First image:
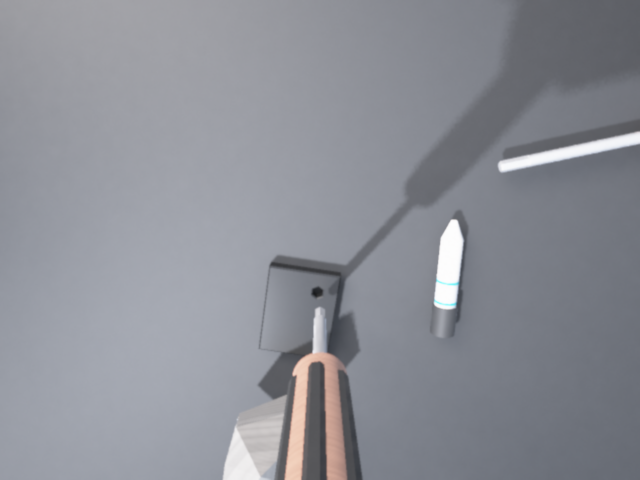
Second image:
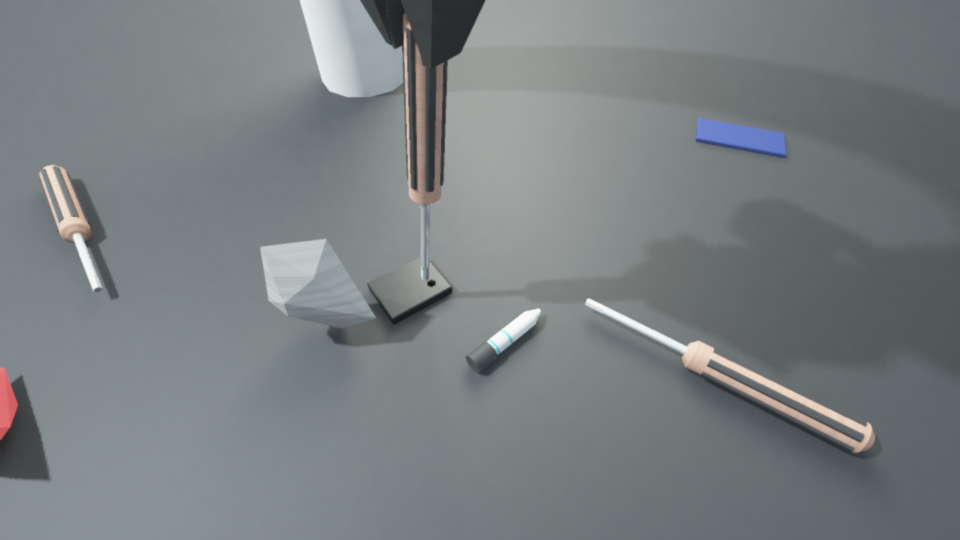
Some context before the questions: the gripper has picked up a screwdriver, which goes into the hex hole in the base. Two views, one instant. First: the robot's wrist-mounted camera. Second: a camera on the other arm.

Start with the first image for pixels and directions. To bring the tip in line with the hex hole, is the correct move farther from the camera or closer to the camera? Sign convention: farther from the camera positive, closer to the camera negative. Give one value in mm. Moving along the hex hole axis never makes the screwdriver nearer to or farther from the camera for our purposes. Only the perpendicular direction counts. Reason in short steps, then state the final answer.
The first image: tip at (320, 311), hex hole at (317, 292)
The second image: tip at (425, 278), hex hole at (431, 283)
Let g be the gap along the axis, d the offset away from the first image's camera, and s the offset to the right in the first image
s ≈ 1.6 mm
In the first image it looks 7.1 mm out along the axis: 0.36 g + 0.93 d - 0.01 s = 7.1
In the second image it looks 3.0 mm out along the axis: 0.63 g - 0.39 d - 0.68 s = 3.0
Solving: g = 9.1 mm, d = 4.1 mm
=> -4.1
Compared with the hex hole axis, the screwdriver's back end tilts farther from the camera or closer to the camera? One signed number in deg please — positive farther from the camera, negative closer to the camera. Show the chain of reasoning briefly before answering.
If it were straight, the screwdriver would be seen about 23° from end-on
It's seen about 18° from end-on
Its back end leans 23 - 18 = 5° closer to the camera, so its tip points farther from the camera
=> -5
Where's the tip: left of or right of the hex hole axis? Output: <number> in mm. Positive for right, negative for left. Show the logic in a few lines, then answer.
Tip at (320, 311), hex hole at (317, 292)
Gap along the axis ≈ 9.1 mm
Pushed straight in, it lands at (320, 302)
Its miss has a component of 3.9 px right
Scale that way ≈ 2.48 px/mm
Offset = 3.9 / 2.48 = 1.6 mm
=> 1.6
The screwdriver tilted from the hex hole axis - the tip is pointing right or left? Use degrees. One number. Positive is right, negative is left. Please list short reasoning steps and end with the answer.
Tip at (320, 311)
50 mm back along its center line: (320, 368)
If it were straight, that would be at (315, 385)
The difference has a component of 3.5 px right
At about 3.67 px/mm, that's 3.5 / 3.67 = 1.0 mm
Its back end leans asin(1.0 / 50) = 1° that way, so its tip points left
=> -1
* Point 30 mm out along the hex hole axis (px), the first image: (314, 325)
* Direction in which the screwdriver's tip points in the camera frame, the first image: [0.00, -0.15, 0.99]
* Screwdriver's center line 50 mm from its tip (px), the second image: (425, 204)
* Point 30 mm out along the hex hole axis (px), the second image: (426, 245)
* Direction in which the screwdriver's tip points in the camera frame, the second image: [-0.09, 0.68, 0.73]
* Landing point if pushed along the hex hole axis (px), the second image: (426, 288)
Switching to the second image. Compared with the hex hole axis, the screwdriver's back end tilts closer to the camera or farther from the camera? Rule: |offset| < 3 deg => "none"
none
